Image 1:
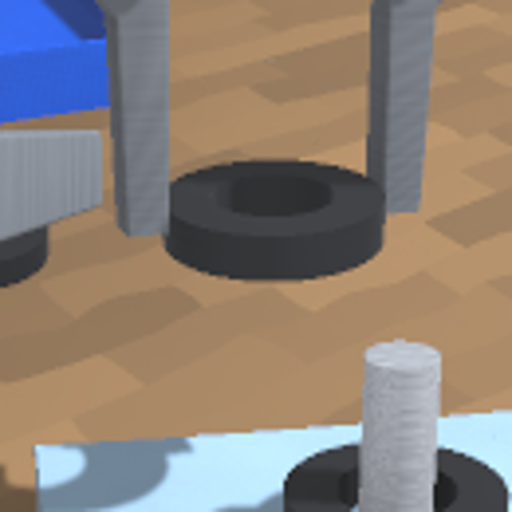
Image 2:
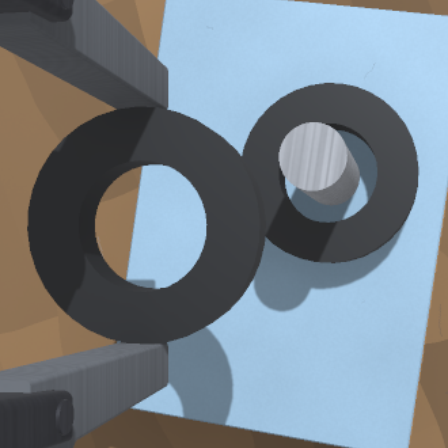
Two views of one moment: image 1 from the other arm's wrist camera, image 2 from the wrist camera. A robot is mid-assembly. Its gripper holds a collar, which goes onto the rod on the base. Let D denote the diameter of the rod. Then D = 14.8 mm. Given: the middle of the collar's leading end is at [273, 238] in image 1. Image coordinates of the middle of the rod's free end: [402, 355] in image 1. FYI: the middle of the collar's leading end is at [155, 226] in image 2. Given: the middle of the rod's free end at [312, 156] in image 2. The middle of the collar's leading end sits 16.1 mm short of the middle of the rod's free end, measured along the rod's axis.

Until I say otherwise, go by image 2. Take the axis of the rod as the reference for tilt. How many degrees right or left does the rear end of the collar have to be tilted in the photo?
4° left.
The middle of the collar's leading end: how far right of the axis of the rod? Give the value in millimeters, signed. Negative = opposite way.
-30
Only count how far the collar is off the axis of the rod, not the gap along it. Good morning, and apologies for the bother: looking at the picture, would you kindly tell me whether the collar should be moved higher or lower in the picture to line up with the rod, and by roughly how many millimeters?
Higher, by 16 mm
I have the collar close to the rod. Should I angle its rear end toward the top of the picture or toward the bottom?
Top
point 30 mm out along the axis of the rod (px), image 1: [409, 205]
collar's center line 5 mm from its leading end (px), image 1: [273, 215]
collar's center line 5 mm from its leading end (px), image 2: [148, 226]
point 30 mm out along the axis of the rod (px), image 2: [291, 132]
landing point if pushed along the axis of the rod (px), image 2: [178, 230]
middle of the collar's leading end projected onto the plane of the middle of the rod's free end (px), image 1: [272, 313]
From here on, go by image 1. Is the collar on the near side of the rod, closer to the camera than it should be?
No
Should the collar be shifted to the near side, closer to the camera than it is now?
Yes
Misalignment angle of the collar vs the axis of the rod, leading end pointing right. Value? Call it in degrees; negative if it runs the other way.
1
